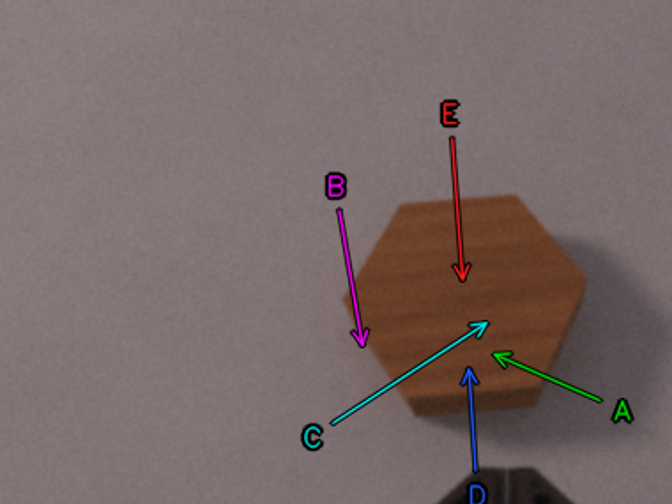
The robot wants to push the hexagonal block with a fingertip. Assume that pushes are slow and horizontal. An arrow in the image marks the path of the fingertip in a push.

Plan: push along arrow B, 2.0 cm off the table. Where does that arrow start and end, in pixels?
From (339, 210) to (362, 344)

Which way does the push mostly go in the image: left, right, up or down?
down

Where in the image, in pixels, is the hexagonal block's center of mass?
(467, 302)

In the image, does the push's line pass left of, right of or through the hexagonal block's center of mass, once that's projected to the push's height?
Left of it

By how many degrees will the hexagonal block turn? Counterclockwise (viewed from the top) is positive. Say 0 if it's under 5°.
26
